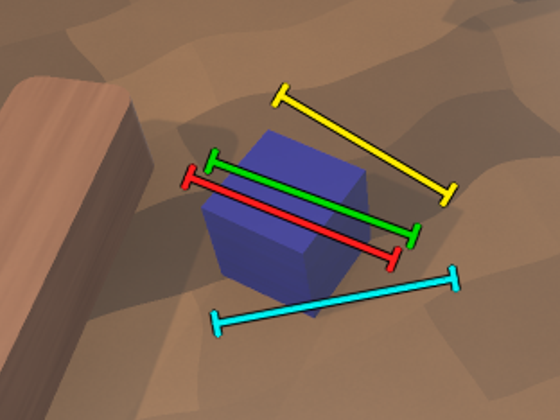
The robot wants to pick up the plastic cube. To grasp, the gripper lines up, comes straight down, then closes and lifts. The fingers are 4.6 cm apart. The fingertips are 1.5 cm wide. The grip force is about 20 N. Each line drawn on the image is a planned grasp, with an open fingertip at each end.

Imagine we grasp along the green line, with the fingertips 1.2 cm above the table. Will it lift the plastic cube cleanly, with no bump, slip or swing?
Yes.
